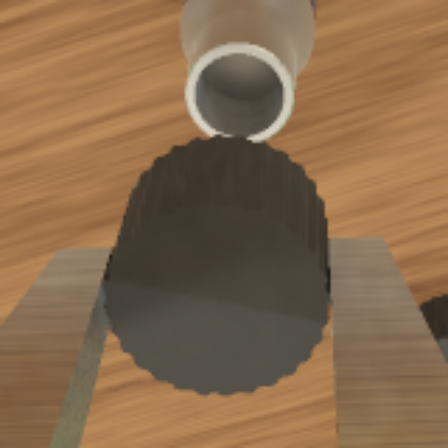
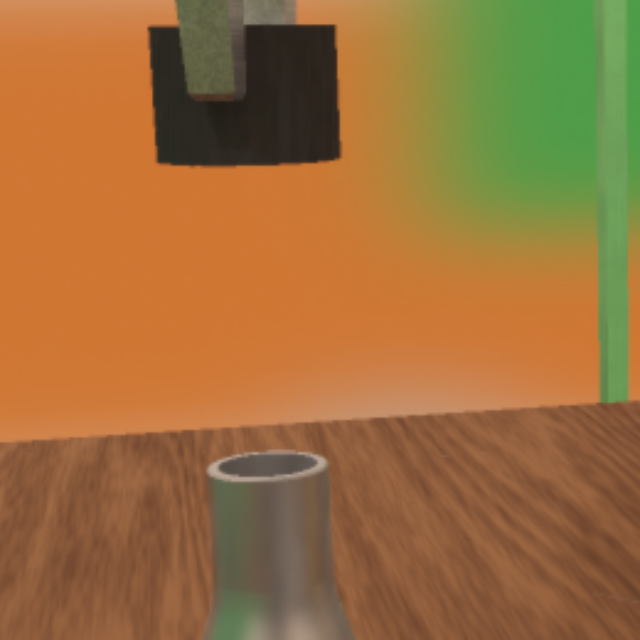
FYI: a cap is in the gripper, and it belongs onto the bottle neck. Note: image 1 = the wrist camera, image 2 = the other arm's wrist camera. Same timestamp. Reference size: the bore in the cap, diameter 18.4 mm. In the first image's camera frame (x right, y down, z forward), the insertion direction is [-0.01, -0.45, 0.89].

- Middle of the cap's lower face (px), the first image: (226, 226)
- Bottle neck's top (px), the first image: (239, 96)
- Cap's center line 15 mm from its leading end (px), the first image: (218, 293)
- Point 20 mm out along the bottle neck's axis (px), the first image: (232, 152)
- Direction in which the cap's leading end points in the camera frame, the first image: [-0.01, -0.45, 0.89]
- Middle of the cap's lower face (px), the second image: (249, 160)
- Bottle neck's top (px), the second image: (267, 464)
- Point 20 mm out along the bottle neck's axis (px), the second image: (259, 319)
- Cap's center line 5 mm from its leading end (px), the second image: (247, 121)
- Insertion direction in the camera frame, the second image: [0.02, 0.98, 0.22]
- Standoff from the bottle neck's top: 41.1 mm
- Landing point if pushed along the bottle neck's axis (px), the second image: (266, 465)
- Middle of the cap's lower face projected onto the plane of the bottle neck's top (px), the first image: (242, 95)
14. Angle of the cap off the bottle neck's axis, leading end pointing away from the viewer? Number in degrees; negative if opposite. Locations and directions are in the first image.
0
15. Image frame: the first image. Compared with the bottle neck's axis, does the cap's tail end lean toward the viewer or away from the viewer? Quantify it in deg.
0°
